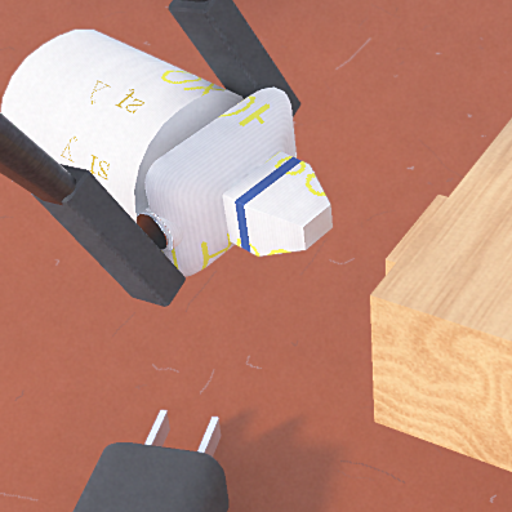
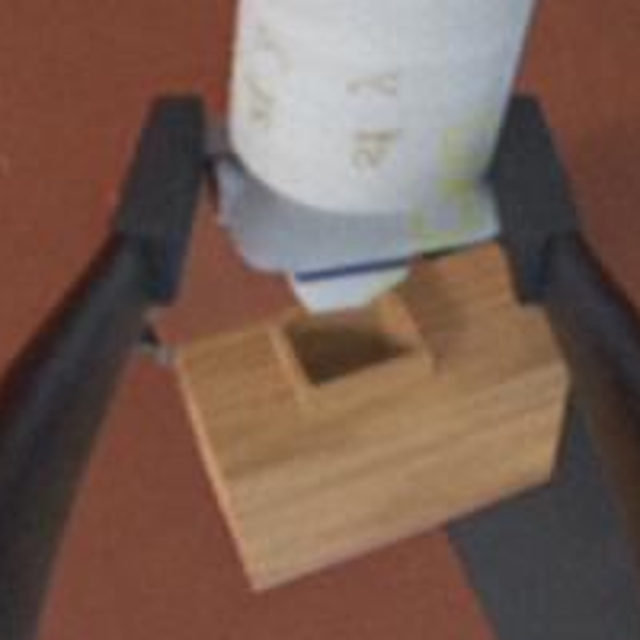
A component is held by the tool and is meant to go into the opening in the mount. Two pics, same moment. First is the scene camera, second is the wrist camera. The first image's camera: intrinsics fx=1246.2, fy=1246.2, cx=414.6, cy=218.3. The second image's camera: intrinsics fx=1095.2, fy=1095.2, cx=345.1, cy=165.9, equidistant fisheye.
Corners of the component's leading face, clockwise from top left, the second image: (300, 284), (351, 277), (363, 304), (312, 313)
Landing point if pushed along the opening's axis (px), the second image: (338, 366)
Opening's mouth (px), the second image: (349, 337)
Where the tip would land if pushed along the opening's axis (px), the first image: (403, 253)
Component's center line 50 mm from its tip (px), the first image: (122, 129)
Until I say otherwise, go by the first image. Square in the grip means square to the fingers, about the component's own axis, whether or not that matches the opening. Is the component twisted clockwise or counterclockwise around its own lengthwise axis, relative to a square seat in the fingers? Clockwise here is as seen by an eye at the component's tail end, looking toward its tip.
Counterclockwise
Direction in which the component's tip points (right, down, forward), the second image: [-0.13, 0.76, 0.64]
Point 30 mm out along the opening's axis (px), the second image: (338, 199)
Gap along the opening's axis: 1.69 cm
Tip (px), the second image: (331, 294)
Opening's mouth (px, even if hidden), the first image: (413, 262)
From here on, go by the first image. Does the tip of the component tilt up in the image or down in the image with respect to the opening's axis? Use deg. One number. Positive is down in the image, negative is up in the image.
8.0
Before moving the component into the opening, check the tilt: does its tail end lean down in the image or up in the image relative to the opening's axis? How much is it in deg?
Up, 8.0 degrees
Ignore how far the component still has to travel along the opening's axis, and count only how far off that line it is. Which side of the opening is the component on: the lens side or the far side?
the lens side
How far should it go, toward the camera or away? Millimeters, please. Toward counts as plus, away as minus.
-5.6 mm
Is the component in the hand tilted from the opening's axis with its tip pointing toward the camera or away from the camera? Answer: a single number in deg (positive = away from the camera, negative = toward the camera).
-7.1
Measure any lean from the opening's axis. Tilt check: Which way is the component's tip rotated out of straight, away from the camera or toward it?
The tip is rotated 7.1° toward the camera.
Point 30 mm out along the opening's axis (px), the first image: (267, 217)
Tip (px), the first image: (318, 227)
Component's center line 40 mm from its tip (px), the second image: (374, 58)
